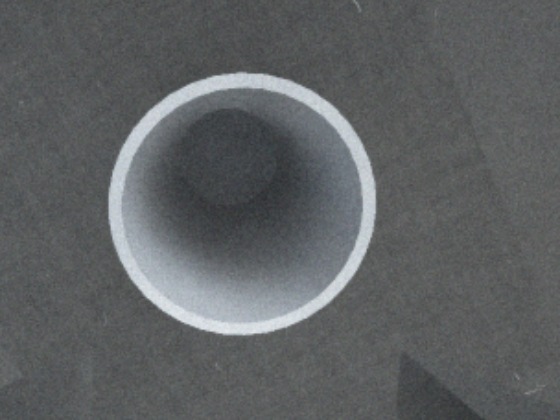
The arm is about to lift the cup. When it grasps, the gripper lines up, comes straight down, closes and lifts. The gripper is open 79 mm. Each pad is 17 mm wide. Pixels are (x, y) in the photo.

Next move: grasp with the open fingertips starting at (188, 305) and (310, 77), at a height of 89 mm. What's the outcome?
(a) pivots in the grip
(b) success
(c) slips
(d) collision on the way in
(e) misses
b
